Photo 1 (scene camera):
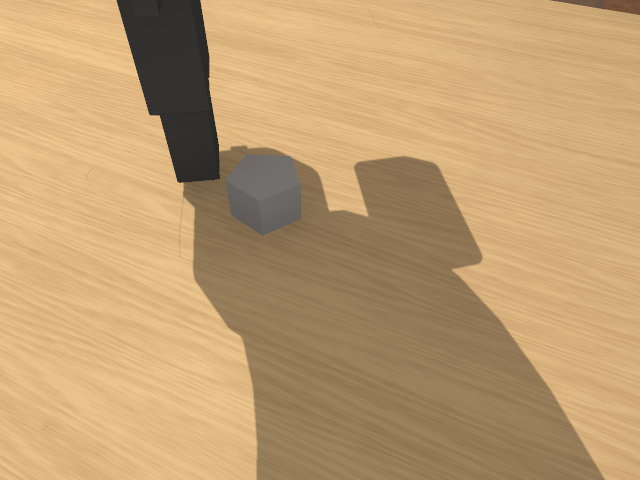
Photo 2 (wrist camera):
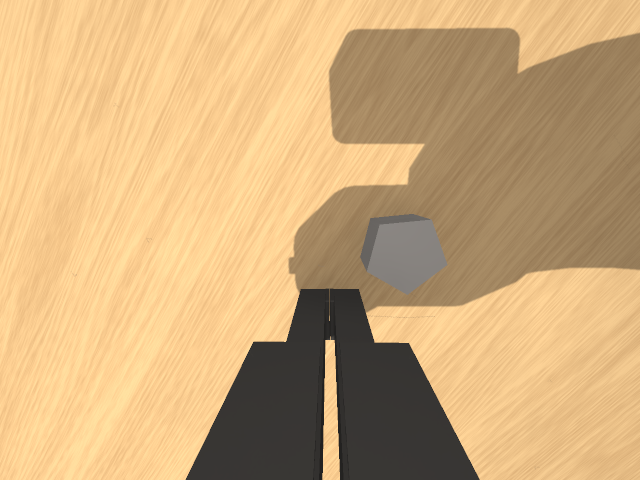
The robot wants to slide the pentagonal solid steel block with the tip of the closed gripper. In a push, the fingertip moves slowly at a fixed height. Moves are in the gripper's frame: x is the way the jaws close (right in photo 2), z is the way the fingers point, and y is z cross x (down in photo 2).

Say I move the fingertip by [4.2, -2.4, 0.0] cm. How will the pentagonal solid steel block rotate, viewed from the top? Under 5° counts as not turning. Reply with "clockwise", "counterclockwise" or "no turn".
counterclockwise
